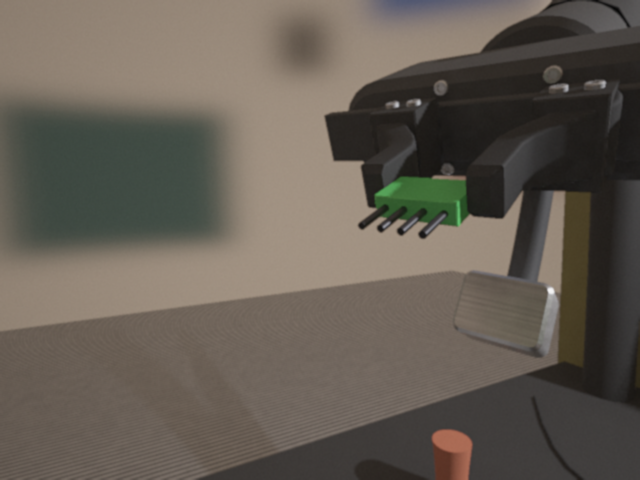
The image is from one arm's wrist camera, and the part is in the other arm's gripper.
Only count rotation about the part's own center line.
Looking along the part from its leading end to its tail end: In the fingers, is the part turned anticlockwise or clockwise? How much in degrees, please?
clockwise, 1 degree

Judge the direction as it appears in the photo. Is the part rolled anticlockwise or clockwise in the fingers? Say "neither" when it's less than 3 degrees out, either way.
neither
